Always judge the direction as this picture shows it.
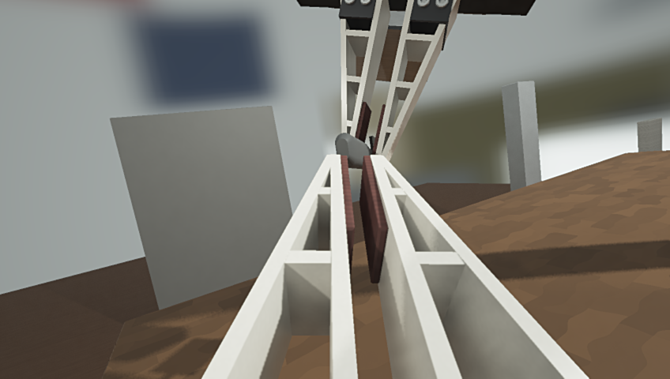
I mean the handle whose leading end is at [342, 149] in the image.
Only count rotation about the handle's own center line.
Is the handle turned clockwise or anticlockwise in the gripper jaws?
anticlockwise

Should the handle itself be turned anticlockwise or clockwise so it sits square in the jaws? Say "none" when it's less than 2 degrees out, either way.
clockwise

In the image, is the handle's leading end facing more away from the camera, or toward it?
toward
